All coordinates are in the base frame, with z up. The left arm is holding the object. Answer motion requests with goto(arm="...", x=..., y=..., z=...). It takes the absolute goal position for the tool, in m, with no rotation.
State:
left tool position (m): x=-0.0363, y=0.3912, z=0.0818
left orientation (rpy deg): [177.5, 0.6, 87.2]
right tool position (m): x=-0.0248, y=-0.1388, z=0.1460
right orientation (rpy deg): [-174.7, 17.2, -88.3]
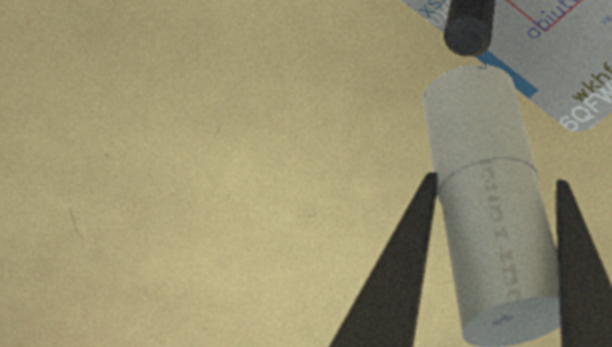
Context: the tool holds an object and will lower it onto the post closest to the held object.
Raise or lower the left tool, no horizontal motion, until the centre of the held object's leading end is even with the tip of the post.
goto(arm="left", x=-0.0363, y=0.3912, z=0.0642)
